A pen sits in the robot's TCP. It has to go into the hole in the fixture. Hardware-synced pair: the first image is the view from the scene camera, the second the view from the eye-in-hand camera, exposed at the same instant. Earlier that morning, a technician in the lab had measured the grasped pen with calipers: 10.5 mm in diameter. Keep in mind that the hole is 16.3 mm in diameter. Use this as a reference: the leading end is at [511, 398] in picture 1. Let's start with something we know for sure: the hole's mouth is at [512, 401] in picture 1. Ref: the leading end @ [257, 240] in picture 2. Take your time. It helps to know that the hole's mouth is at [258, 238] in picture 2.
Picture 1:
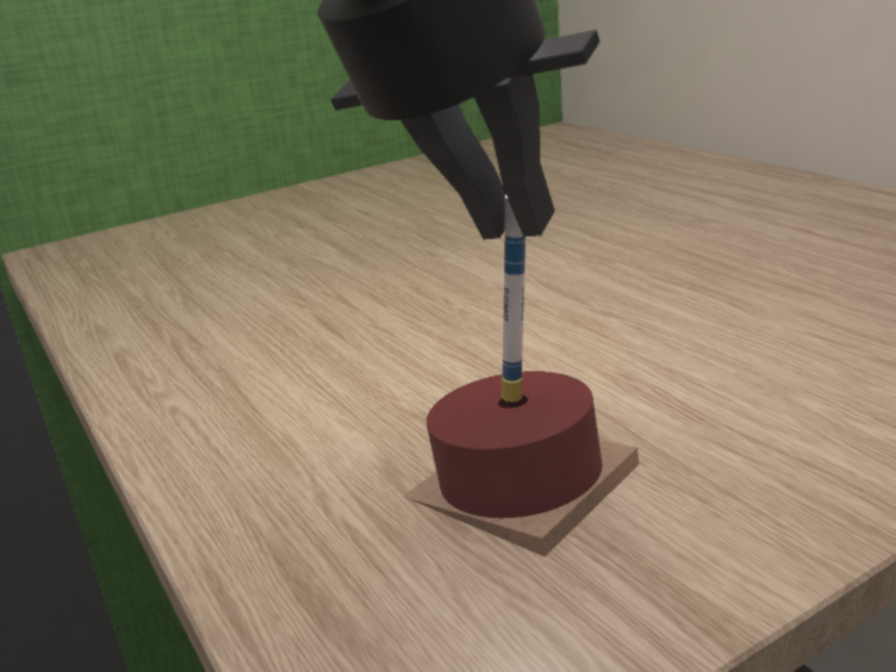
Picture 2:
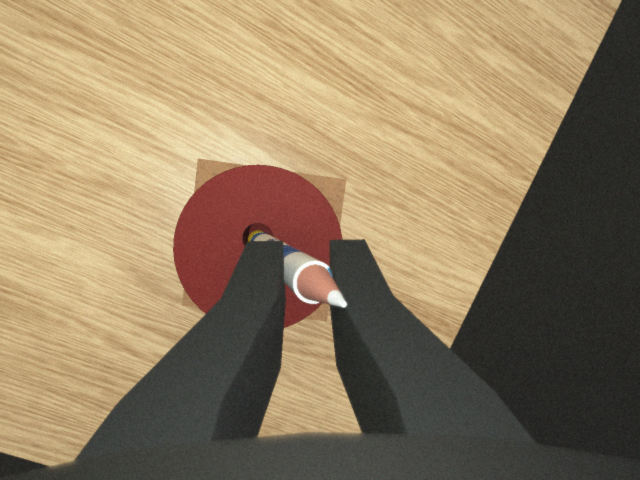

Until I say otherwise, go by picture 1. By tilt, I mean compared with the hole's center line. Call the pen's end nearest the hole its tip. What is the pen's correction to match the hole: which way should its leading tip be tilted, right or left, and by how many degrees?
Right, 10 degrees
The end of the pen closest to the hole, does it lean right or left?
It leans left.
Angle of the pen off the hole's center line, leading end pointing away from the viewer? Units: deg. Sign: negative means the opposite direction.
6
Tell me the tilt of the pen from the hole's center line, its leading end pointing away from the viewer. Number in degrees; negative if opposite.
6
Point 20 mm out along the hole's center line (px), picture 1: [506, 367]
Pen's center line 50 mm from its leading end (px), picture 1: [513, 312]
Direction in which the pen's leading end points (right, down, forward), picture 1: [0.01, 0.89, 0.46]
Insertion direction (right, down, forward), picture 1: [0.18, 0.92, 0.35]
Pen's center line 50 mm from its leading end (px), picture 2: [273, 252]
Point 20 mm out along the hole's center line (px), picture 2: [254, 242]
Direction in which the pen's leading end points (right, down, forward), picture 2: [-0.28, -0.09, 0.96]
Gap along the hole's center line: 2.3 mm
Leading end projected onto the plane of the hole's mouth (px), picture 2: [258, 240]
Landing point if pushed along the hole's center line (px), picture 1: [512, 401]
